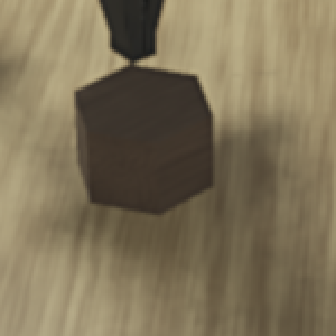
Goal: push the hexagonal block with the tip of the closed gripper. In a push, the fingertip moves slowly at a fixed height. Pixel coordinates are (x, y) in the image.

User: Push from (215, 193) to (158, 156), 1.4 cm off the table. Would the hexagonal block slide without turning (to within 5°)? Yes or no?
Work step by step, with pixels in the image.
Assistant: In the image, it goes mostly left.
The center of mass is at (144, 138). Projected to the push's height, it's at (144, 147).
The push's line passes through the center of mass.
Pushing left, through the center of mass, slides it with almost no turn.
Answer: Yes
